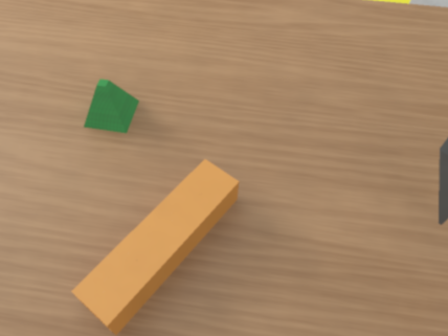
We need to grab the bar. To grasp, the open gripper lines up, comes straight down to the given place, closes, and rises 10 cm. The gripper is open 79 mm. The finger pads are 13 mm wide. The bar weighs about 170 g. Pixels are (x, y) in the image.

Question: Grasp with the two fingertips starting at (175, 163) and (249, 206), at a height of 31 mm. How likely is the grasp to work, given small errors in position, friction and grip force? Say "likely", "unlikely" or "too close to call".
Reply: too close to call
